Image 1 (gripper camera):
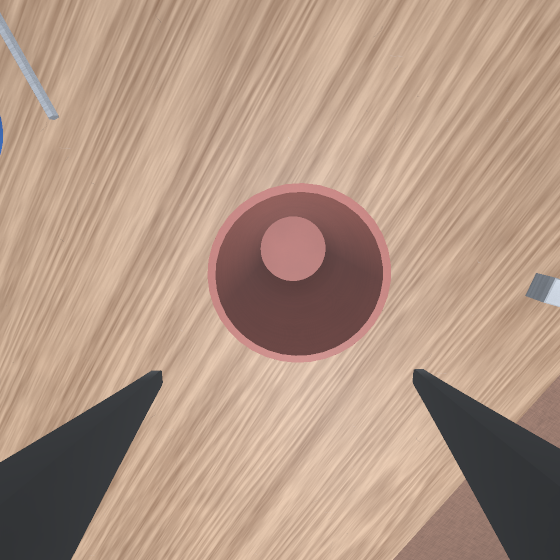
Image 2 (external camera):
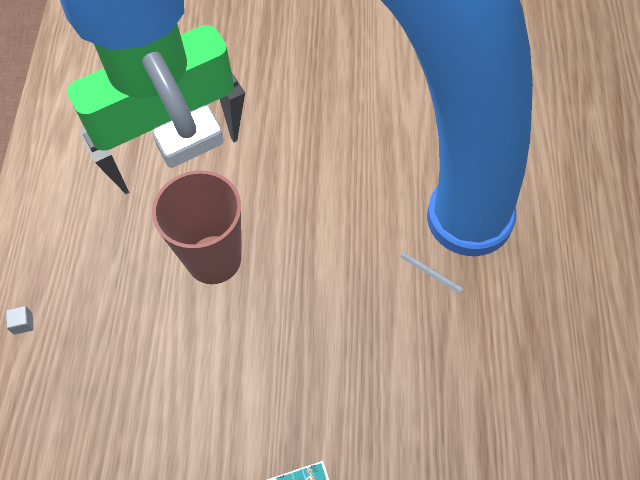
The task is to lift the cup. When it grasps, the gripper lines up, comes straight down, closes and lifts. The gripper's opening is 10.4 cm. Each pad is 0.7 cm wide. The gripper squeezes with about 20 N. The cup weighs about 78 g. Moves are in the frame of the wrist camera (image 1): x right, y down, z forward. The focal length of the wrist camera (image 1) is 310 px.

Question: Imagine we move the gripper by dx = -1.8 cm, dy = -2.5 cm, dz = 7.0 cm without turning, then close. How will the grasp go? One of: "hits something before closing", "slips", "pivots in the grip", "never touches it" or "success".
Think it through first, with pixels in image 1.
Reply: Open fingertips: [174, 303] and [337, 302]
Their height above the table: 5.0 cm
Way in: a finger hits the cup at [357, 332].
Answer: hits something before closing

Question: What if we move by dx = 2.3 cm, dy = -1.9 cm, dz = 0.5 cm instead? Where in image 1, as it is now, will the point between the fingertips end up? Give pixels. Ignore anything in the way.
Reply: [338, 328]

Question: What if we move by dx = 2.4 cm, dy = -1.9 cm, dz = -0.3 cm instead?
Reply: [346, 331]
